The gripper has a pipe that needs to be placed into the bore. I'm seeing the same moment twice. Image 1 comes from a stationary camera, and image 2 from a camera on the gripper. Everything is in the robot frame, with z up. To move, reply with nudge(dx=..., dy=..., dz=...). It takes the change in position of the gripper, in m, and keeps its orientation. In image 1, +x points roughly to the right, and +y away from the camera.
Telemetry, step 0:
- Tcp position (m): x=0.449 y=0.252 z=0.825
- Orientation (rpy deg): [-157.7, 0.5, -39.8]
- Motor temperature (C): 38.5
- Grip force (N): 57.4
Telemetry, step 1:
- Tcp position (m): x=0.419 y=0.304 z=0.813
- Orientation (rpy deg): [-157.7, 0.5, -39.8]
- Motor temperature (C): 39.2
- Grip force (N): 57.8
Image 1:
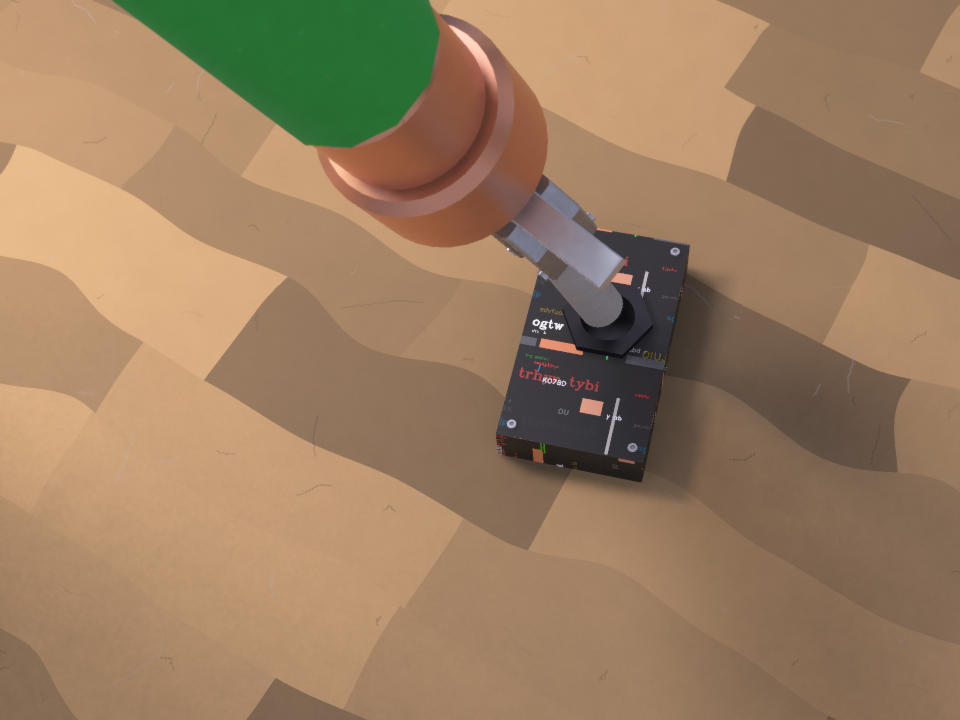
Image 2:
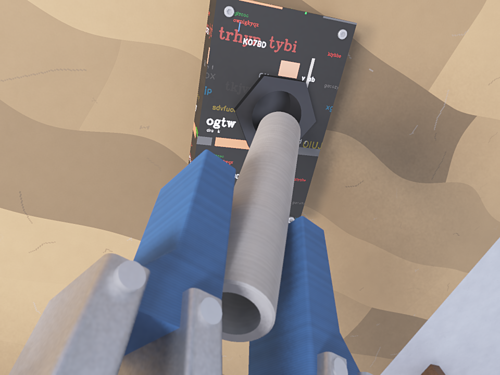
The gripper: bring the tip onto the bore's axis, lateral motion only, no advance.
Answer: nudge(dx=0.002, dy=0.003, dz=0.000)
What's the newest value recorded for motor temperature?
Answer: 39.2 C
